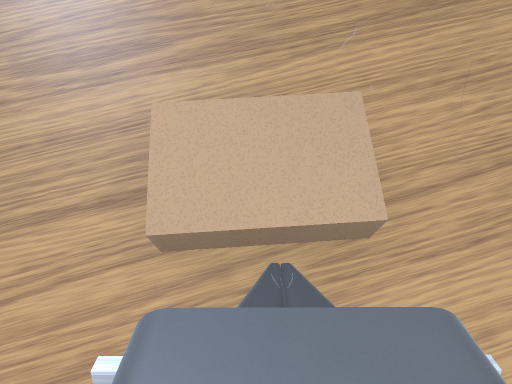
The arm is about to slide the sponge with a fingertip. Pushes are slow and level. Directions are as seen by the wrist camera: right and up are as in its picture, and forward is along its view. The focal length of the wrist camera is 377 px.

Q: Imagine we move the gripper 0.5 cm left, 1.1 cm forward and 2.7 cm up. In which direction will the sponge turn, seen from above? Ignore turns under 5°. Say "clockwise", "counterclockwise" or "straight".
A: straight

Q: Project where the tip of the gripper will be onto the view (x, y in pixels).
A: [267, 200]

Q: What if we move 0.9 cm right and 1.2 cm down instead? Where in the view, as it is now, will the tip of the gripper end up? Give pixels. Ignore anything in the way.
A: [302, 296]

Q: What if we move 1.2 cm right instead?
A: [309, 267]

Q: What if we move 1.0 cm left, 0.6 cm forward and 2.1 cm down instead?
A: [256, 314]
